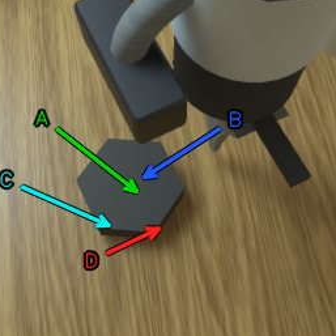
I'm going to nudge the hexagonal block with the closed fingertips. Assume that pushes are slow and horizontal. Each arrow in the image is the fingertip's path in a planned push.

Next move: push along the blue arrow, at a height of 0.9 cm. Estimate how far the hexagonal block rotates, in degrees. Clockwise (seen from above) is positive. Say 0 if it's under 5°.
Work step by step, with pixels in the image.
The push goes from [219, 129] to [144, 177].
In the image, it goes mostly left.
The center of mass is at [130, 188].
The push's line passes through the center of mass.
Pushing left, through the center of mass, slides it with almost no turn.
Answer: 0
